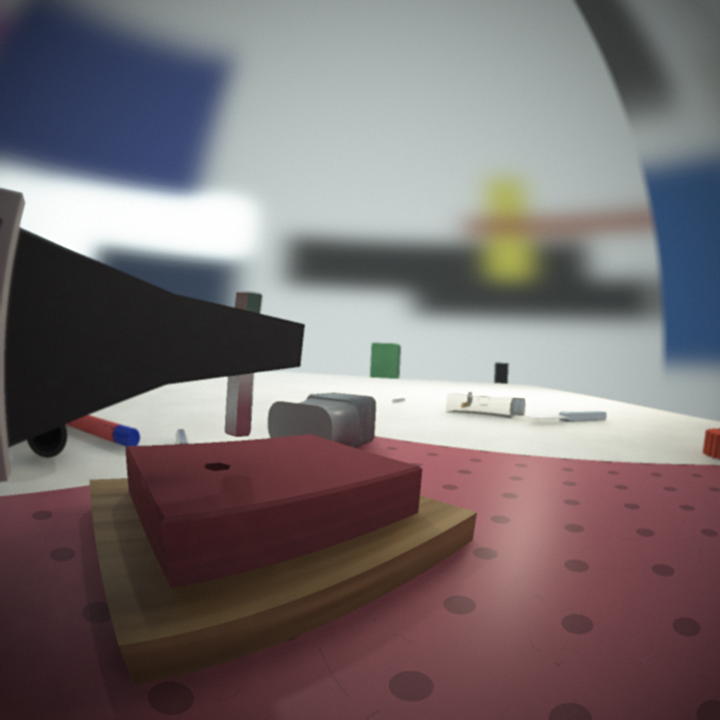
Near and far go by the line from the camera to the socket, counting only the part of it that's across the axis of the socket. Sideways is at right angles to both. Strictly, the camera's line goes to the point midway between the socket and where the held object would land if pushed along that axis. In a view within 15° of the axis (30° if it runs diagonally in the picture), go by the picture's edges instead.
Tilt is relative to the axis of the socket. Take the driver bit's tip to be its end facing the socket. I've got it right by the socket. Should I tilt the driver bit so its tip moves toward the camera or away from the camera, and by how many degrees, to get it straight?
Tip toward the camera, 4.6°

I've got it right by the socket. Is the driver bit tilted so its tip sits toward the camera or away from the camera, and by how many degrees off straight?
Tip away from the camera, 4.6°

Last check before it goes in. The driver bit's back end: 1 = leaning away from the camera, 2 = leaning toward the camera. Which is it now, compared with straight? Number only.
2

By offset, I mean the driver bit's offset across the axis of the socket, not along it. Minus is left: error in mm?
4.9 mm

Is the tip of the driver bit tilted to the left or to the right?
The tip is tilted to the left.
